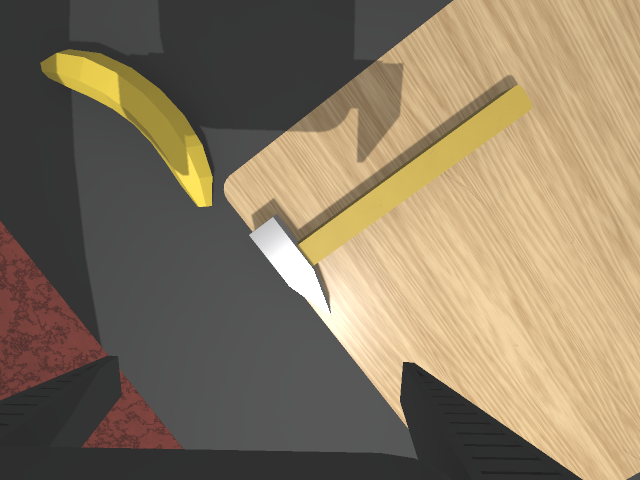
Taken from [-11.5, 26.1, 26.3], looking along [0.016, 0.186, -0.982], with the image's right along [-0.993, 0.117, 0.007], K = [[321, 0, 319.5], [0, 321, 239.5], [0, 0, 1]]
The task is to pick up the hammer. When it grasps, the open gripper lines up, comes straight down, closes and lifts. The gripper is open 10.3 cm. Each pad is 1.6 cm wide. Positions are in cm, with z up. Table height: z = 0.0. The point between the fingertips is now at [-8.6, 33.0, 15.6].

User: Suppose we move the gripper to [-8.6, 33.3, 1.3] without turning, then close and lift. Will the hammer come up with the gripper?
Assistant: Yes.

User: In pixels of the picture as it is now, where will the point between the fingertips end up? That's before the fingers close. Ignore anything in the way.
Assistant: [292, 273]

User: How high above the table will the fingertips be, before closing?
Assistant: 1.3 cm
